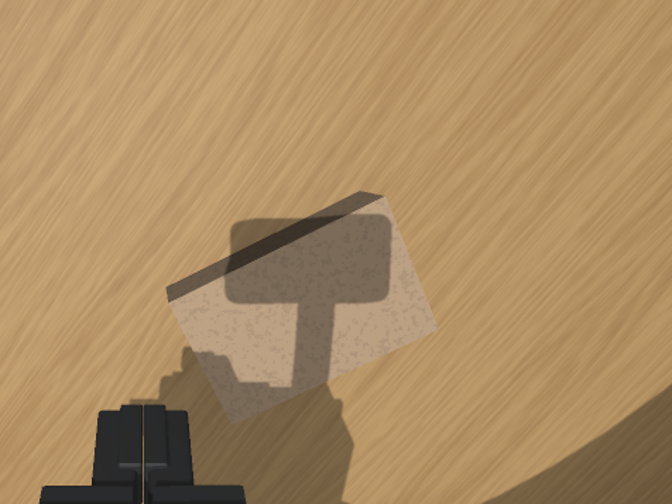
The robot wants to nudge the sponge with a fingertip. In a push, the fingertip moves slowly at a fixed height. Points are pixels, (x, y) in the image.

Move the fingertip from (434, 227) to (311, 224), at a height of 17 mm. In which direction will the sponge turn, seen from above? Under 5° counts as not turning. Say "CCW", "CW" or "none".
CCW

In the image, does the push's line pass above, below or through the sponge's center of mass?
Above it

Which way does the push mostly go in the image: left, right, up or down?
left
